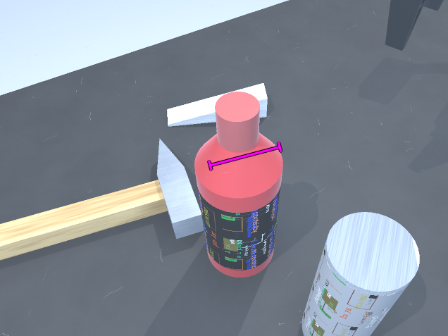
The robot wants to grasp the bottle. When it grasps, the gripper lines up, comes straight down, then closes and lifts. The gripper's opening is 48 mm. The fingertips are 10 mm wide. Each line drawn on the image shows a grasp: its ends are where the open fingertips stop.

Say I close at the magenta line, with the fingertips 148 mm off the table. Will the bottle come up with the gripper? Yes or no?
No
